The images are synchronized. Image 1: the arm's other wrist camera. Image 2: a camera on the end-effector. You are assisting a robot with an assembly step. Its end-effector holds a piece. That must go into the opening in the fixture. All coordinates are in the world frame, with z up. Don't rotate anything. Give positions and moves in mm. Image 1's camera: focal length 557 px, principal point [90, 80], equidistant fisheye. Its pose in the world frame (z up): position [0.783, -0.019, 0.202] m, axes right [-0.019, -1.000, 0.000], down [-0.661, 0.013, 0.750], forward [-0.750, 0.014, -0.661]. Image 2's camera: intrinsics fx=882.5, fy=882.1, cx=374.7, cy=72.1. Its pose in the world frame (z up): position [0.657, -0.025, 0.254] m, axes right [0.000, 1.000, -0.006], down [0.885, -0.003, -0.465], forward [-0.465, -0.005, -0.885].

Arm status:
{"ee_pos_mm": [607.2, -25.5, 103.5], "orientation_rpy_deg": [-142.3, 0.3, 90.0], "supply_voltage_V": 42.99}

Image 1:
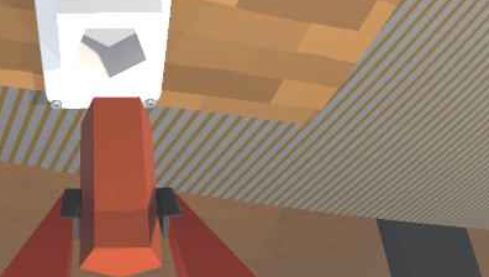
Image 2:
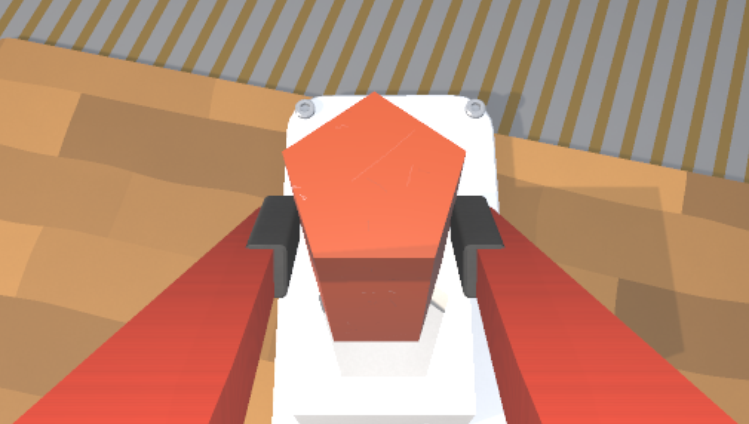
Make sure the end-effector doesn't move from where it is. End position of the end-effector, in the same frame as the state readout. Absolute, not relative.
[607.2, -25.5, 103.5]

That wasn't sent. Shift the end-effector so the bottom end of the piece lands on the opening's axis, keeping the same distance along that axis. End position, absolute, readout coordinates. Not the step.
[606.5, -23.9, 103.5]
